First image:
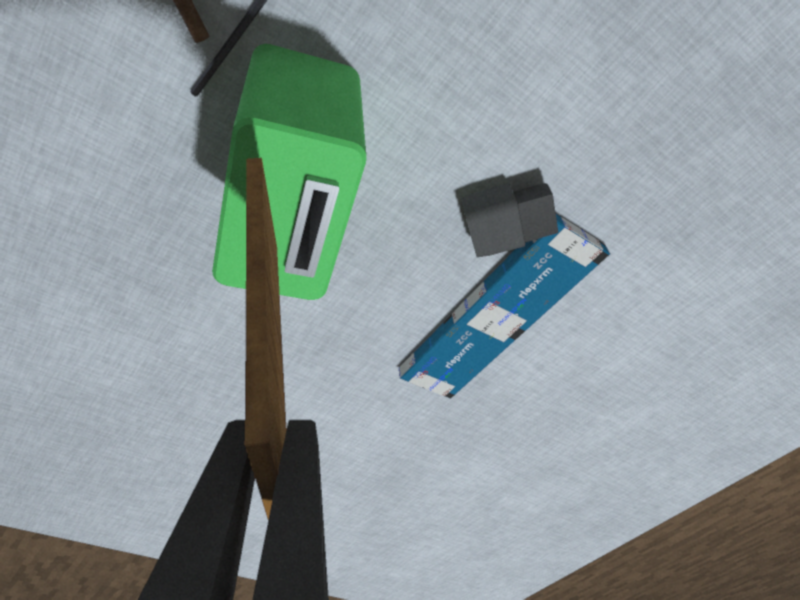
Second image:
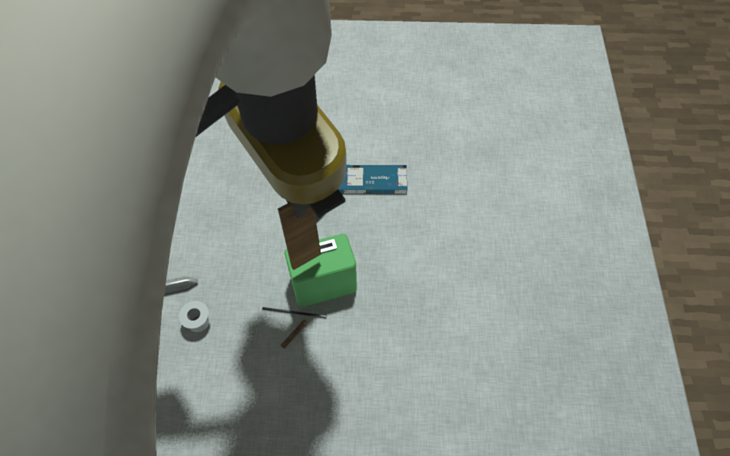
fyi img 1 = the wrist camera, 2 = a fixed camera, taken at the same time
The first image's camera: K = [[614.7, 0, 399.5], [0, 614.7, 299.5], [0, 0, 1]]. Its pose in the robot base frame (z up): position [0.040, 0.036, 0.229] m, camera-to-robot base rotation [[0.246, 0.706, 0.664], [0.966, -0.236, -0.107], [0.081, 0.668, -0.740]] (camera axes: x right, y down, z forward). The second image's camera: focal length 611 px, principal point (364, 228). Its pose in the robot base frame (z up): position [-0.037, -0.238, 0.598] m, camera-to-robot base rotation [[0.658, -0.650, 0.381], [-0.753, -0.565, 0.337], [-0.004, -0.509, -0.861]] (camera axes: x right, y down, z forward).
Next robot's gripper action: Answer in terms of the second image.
Tilt the gripped tile's rear end 6 degrees nearer to the camera, pivoting on its tip. Roll it 17 degrees clockwise, as seen from its rear end. Shift the gripped tile 12.3 mm to the right and 18.2 mm further from the camera. Then guide it straight in.
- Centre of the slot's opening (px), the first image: (310, 232)
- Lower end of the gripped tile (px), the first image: (262, 205)
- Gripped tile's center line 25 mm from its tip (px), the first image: (264, 260)
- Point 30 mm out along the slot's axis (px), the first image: (307, 292)
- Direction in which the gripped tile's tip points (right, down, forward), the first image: [-0.17, -0.68, 0.71]
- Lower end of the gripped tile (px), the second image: (306, 260)
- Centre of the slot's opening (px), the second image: (317, 248)
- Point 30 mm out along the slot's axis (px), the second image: (314, 233)
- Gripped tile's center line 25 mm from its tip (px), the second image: (303, 246)
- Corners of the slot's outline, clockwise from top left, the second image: (300, 250), (332, 242), (333, 246), (302, 254)
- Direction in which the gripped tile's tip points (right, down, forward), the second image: [0.03, 0.59, 0.81]
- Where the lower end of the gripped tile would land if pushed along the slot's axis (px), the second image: (307, 266)
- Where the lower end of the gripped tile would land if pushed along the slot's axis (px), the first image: (266, 184)
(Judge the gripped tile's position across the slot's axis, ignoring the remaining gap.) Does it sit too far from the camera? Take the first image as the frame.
No.
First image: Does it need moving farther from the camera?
Yes.
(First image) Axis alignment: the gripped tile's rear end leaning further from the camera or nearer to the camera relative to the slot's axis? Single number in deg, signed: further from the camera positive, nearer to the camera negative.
+1
